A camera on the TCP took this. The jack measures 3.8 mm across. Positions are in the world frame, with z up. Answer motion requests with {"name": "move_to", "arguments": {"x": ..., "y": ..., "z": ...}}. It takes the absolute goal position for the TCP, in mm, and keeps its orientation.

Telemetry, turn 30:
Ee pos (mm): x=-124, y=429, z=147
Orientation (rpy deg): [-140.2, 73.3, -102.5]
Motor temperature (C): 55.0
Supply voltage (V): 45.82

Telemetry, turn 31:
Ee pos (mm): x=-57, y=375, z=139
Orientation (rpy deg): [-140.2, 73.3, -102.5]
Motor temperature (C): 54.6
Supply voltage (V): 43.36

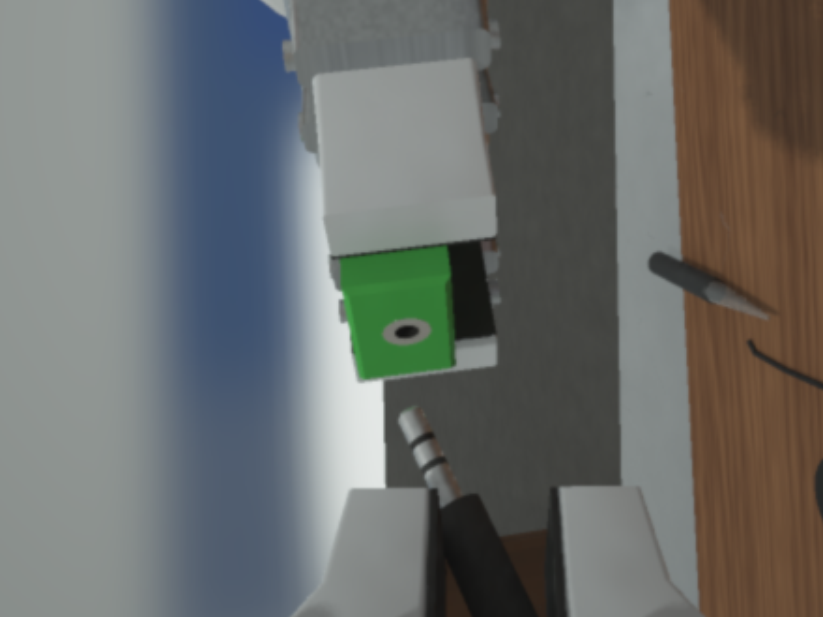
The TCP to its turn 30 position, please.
{"name": "move_to", "arguments": {"x": -124, "y": 429, "z": 147}}
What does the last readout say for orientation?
[-140.2, 73.3, -102.5]
